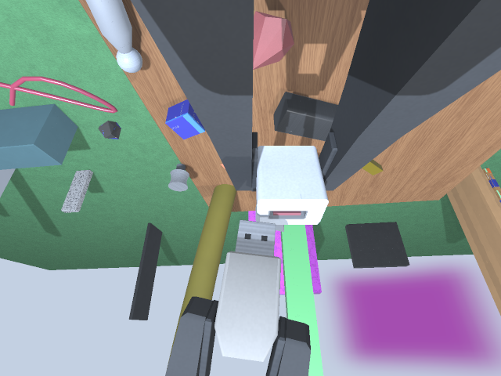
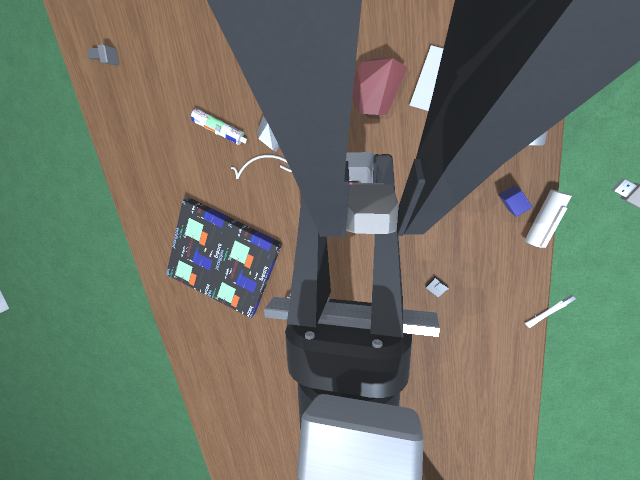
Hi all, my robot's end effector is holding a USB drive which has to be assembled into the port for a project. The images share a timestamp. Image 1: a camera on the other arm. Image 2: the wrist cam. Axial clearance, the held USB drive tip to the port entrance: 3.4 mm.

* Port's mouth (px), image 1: (287, 214)
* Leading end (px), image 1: (257, 224)
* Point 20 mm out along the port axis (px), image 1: (293, 272)
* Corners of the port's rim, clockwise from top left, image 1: (270, 211), (306, 211), (304, 218), (269, 218)
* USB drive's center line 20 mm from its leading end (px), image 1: (250, 285)
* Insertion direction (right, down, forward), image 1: [0.00, -0.79, 0.61]
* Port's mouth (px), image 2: (344, 186)
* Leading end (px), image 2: (368, 188)
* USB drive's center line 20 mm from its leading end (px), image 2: (370, 204)
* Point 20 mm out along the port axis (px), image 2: (336, 204)
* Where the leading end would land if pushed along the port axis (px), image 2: (369, 185)
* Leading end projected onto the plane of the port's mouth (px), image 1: (257, 215)
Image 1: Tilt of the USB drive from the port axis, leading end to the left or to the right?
Right
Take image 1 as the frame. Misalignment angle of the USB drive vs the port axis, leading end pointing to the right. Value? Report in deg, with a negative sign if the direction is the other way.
7
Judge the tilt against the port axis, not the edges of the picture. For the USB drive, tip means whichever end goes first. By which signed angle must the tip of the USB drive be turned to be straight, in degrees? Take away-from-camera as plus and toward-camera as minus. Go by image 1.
+3°
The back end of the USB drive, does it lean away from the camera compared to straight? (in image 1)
Yes
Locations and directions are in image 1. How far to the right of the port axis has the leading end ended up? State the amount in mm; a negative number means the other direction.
-10
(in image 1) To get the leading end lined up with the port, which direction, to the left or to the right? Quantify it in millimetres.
10 mm right
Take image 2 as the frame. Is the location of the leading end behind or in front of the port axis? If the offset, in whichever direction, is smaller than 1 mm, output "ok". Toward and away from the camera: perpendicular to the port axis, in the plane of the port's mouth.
In front
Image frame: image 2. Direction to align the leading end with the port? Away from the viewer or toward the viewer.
Away
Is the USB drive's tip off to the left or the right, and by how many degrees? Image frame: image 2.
The left, 5°
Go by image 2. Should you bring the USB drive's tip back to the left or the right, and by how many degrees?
The right, 5°
